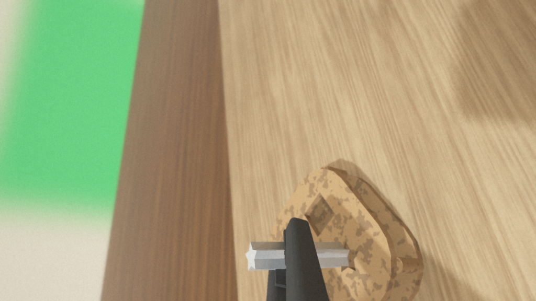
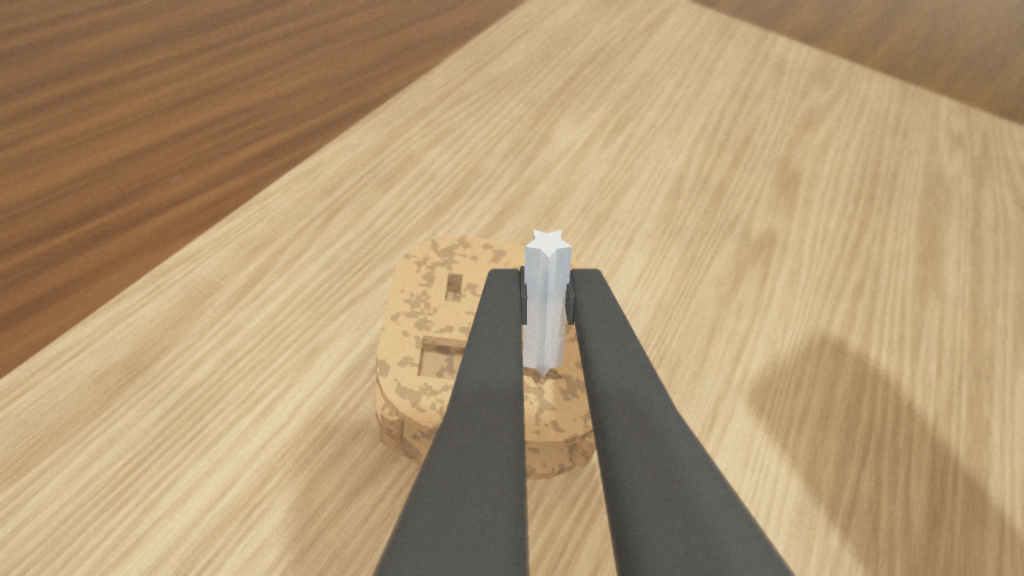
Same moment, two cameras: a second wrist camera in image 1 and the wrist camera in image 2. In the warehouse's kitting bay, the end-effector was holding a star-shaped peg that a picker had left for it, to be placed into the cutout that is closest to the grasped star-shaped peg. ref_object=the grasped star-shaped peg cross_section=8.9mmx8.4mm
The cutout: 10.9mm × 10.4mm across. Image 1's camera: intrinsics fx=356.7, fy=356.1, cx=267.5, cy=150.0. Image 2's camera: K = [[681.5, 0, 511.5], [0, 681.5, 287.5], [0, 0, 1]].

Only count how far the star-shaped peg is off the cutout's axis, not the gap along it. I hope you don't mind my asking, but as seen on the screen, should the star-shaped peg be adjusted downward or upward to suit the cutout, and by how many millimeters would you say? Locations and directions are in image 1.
Downward, 1 mm

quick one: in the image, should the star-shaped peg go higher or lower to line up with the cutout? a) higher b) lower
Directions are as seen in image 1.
b

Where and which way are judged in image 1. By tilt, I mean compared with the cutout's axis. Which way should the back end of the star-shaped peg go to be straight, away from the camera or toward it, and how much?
Toward the camera, 9 degrees.

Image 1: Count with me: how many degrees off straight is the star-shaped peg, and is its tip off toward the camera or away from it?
9 degrees, toward the camera.

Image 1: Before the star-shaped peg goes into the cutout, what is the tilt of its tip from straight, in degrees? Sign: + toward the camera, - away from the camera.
+9°

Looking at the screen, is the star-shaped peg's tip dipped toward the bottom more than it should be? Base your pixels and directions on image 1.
No

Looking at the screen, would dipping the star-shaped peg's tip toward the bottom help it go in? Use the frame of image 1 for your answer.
Yes

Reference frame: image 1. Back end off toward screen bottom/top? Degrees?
Toward screen bottom, 4°
